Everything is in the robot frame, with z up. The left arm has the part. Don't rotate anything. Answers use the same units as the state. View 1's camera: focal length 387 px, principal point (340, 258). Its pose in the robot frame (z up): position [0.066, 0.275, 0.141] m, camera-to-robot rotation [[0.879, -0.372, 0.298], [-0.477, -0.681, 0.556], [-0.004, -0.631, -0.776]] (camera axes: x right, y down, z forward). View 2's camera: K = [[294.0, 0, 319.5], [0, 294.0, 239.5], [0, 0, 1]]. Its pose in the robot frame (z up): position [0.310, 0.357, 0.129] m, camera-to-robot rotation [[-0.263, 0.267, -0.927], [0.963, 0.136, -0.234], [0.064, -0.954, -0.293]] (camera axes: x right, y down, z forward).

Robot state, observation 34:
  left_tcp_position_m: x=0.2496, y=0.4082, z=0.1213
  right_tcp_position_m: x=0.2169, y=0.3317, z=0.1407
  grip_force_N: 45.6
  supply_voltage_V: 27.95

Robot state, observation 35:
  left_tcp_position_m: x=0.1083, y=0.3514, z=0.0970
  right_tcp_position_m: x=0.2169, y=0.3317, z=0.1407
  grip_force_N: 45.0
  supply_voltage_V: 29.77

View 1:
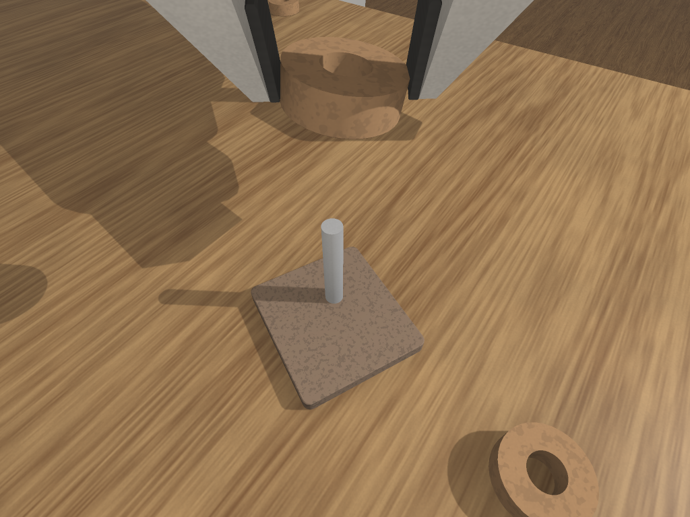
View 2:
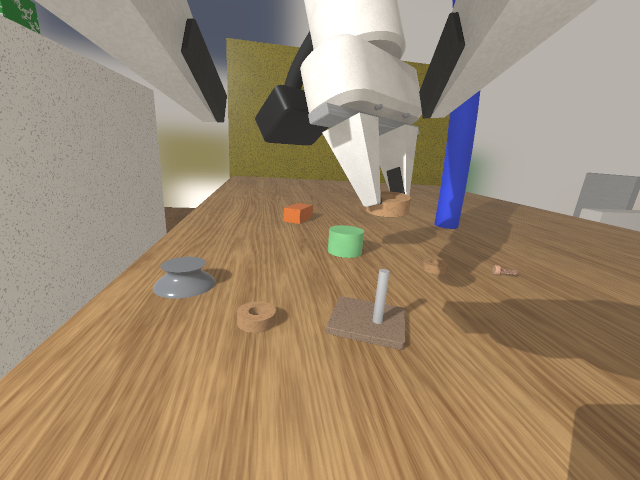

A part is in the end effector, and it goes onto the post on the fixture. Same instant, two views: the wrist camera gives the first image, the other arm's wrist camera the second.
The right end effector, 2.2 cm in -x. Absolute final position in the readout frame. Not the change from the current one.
x=0.1949, y=0.3317, z=0.1407
